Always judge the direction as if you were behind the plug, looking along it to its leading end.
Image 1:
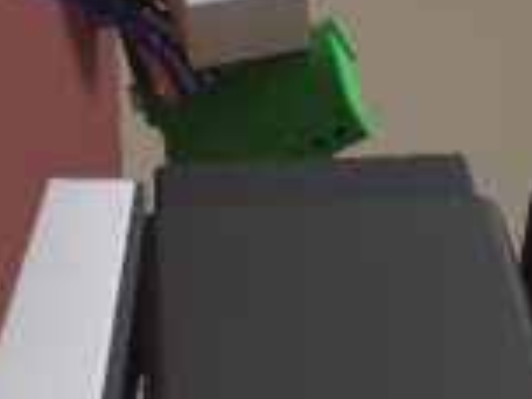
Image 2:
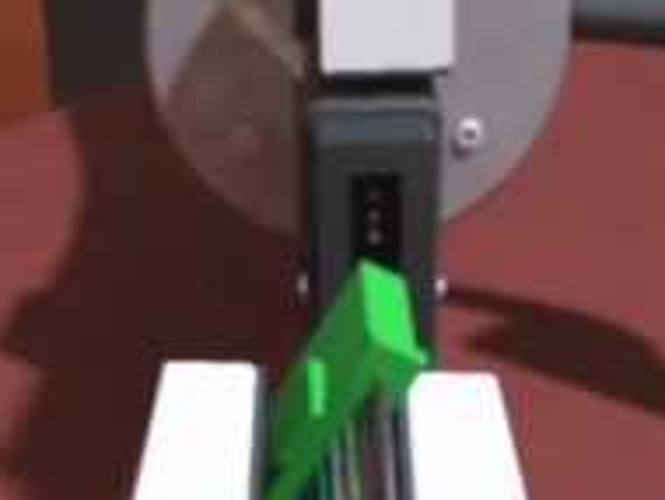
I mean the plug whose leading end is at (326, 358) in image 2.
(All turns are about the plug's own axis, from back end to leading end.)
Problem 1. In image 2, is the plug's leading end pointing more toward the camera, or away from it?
away
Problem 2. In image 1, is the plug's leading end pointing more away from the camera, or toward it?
toward
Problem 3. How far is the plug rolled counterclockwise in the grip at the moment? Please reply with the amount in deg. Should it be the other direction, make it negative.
-26
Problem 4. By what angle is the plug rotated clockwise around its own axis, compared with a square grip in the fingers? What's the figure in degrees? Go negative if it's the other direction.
26
